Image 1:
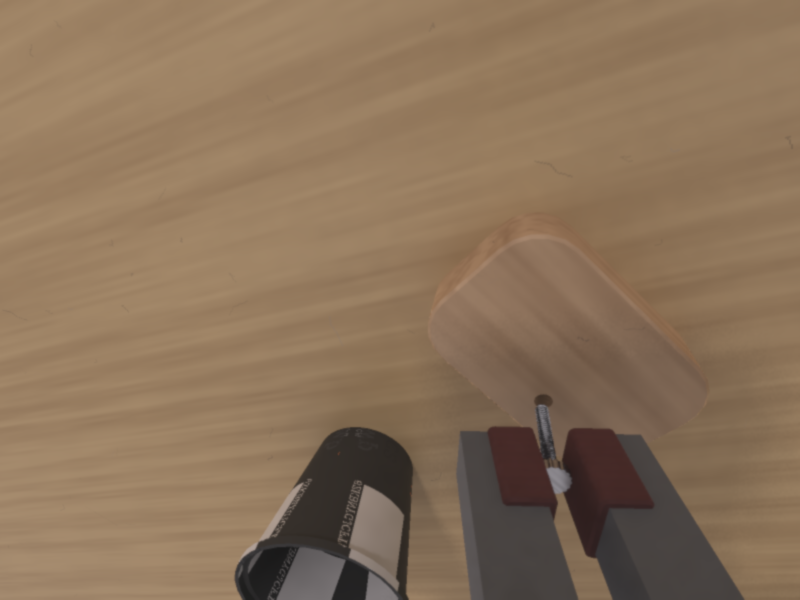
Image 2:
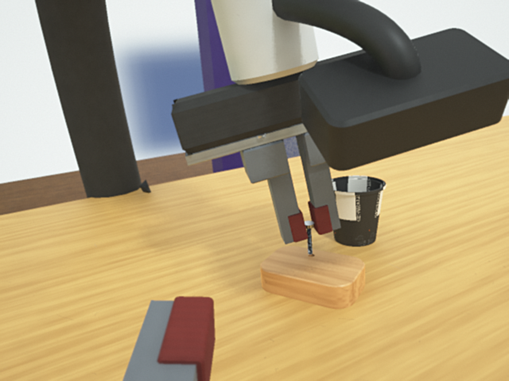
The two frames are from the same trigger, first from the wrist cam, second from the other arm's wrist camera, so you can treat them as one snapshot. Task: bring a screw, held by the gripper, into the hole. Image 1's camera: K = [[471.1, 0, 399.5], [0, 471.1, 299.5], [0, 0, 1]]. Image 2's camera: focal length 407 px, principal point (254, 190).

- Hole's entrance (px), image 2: (311, 255)
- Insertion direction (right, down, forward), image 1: [0.19, -0.47, 0.86]
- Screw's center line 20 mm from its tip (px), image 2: (308, 224)
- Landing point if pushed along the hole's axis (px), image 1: (541, 408)
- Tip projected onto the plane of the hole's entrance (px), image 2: (310, 253)

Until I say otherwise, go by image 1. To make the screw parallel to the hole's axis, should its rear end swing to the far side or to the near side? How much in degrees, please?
Far side, 1°
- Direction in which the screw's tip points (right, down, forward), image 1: [0.16, -0.45, 0.88]

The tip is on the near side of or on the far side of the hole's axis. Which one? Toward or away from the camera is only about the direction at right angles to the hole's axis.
Far side

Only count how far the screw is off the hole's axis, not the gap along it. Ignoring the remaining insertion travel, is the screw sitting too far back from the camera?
Yes.

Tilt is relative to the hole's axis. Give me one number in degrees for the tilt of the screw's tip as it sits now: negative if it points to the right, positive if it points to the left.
+2°

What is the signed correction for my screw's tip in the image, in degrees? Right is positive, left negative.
2°
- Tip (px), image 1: (541, 409)
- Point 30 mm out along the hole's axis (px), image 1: (556, 513)
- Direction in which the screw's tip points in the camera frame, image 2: [0.10, 0.94, 0.32]
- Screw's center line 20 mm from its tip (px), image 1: (551, 476)
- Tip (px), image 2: (310, 253)

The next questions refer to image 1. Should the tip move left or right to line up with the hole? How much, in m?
Right, 0.0006 m
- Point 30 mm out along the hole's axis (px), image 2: (309, 210)
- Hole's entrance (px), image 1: (543, 401)
